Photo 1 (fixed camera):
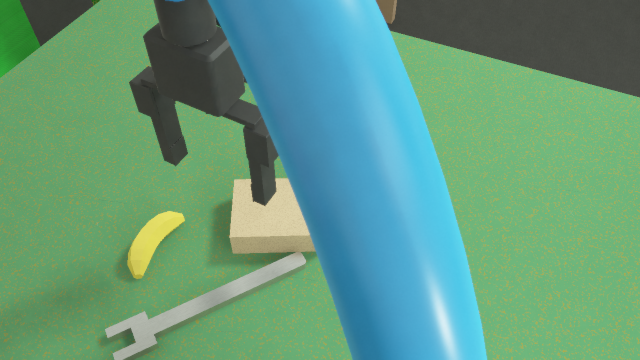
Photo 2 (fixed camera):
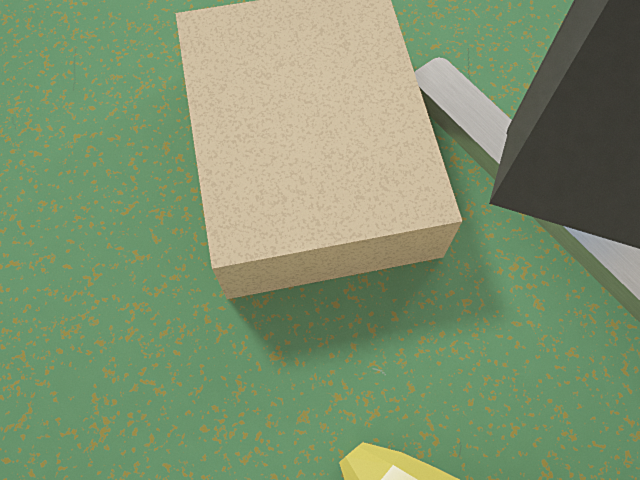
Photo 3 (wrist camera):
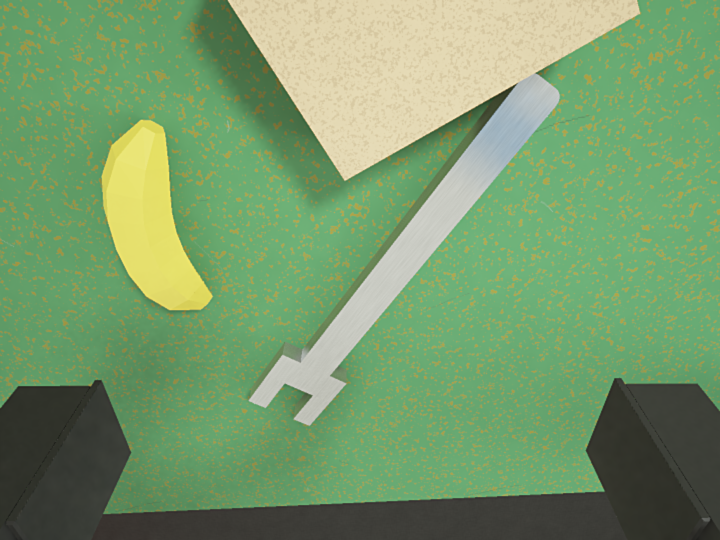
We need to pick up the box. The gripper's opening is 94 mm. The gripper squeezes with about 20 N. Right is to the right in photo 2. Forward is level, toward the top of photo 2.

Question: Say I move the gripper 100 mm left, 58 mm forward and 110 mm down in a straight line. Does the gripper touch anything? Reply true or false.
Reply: false
